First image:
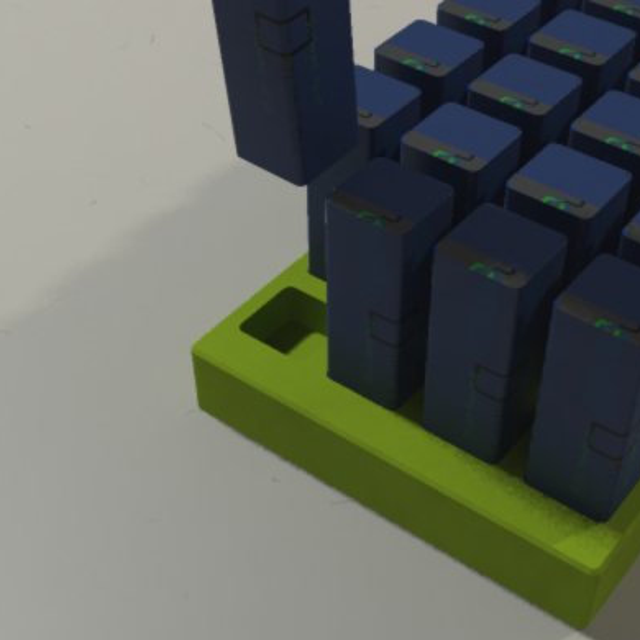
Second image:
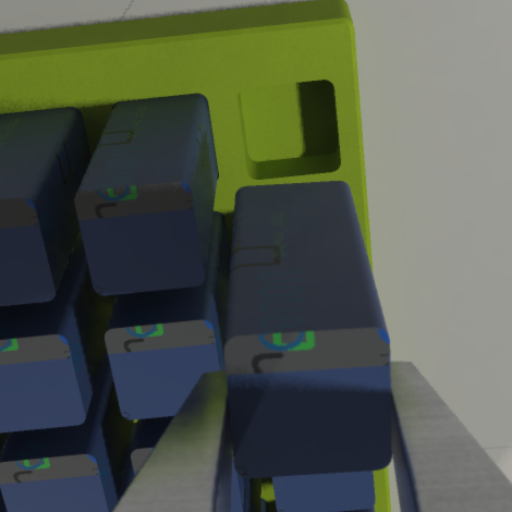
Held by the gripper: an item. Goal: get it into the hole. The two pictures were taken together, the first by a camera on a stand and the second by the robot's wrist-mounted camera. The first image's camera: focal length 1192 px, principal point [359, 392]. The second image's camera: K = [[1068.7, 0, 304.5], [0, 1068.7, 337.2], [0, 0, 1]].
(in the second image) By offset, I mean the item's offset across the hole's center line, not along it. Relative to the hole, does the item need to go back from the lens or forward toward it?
Forward toward the lens, 4 mm.

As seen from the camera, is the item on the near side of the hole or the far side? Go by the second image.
far

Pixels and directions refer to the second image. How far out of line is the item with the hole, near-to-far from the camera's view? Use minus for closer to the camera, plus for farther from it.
+4 mm

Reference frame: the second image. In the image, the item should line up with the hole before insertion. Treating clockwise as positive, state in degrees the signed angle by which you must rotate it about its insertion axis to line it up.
-3°

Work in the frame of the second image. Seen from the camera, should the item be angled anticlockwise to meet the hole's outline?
Yes

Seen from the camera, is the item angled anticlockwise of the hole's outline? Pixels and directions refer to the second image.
No

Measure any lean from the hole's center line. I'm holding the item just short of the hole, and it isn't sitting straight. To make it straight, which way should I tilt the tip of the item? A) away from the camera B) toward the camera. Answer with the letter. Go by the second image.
B

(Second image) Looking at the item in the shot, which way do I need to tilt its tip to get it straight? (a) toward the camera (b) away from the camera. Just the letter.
a
